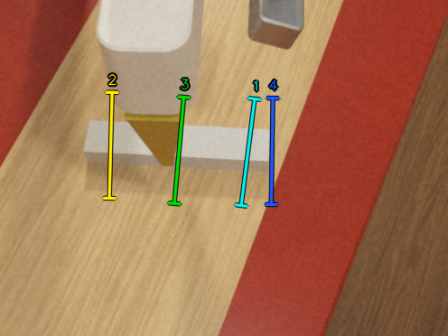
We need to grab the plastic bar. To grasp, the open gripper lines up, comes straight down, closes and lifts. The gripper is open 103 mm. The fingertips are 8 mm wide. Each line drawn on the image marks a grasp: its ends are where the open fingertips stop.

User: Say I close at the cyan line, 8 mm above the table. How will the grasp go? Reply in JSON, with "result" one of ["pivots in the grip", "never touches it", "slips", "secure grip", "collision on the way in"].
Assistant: {"result": "secure grip"}
